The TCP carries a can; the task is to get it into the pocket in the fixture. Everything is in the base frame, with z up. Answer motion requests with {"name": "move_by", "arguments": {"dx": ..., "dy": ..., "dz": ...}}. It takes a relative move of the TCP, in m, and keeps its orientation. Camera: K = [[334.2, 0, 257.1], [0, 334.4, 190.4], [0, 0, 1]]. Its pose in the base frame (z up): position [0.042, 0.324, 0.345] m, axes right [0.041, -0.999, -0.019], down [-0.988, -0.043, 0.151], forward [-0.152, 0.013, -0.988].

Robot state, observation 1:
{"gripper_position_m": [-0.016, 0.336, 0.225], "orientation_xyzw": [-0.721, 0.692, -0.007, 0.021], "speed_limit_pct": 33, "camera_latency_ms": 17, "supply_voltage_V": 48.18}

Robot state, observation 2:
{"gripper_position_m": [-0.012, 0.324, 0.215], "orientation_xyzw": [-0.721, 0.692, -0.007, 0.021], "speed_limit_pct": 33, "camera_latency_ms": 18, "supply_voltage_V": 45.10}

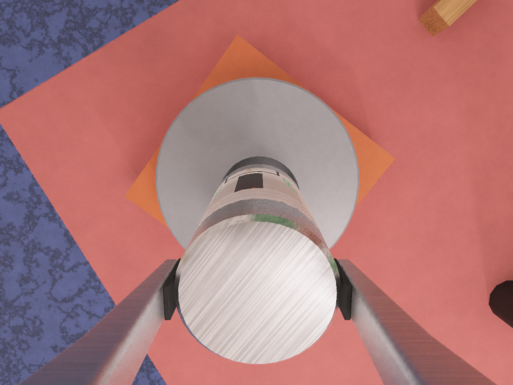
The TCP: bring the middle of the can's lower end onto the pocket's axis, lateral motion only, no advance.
{"name": "move_by", "arguments": {"dx": 0.000, "dy": 0.000, "dz": 0.000}}
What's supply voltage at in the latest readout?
45.10 V
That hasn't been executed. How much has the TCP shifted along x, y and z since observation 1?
[0.004, -0.012, -0.010]
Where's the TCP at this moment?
[-0.012, 0.324, 0.215]
